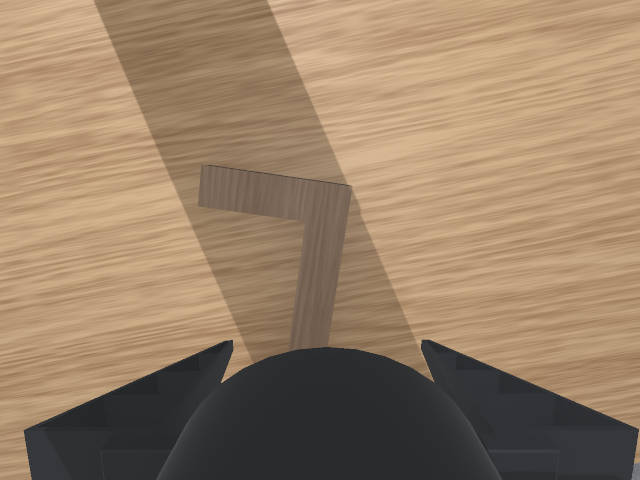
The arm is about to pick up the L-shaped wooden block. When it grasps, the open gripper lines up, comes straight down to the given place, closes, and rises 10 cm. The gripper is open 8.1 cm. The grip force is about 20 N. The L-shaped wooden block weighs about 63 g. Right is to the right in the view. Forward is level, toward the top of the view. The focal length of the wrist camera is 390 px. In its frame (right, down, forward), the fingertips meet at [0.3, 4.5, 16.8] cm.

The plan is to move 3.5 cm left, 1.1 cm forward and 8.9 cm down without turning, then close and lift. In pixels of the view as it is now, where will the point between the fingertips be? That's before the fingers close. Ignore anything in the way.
[272, 267]

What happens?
A finger hits the L-shaped wooden block on the way in.

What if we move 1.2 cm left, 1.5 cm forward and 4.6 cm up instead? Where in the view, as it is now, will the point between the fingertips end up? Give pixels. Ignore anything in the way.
[289, 366]
